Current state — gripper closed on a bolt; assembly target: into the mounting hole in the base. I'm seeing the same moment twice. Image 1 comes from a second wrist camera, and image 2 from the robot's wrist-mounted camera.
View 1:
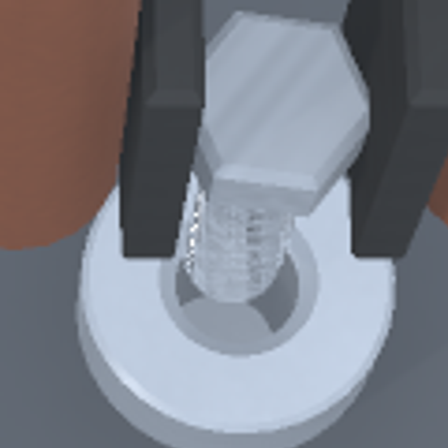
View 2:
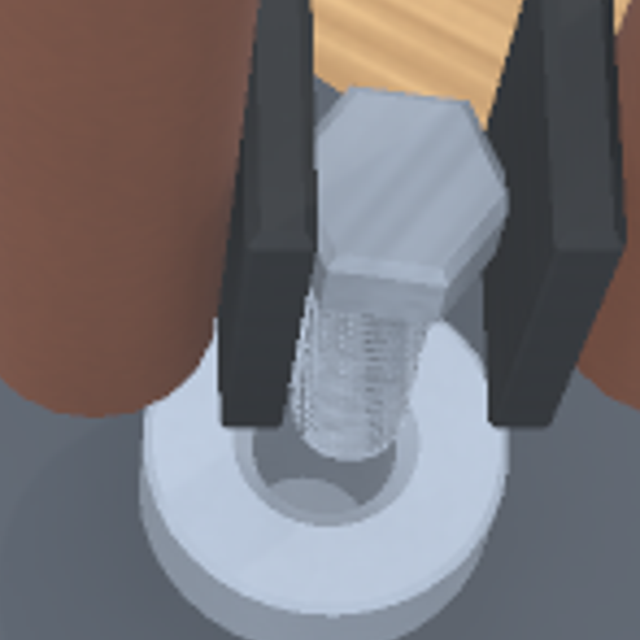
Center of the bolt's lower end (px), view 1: (231,258)
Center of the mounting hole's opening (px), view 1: (238,279)
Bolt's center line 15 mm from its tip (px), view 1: (260,157)
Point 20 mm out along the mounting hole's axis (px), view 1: (278,144)
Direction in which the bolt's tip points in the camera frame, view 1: [0.00, 0.27, 0.96]
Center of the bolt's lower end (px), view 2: (347,411)
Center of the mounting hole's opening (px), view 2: (326,439)
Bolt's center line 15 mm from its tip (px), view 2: (380,265)
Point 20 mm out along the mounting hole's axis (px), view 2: (367,246)
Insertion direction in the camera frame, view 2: [0.00, 0.34, 0.94]
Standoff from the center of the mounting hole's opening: 0.0033 m
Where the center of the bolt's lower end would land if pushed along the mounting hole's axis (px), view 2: (340,439)
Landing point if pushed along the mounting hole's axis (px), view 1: (226,278)
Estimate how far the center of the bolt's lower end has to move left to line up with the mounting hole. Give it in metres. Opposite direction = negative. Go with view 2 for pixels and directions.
0.0007
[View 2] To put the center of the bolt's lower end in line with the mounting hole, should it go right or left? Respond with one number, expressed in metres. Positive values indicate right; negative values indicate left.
-0.0007
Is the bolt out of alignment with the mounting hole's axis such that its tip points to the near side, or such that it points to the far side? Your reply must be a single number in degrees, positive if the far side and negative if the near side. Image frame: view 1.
0
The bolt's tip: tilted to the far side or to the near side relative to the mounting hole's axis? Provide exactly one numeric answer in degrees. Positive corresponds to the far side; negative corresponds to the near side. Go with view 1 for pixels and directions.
0
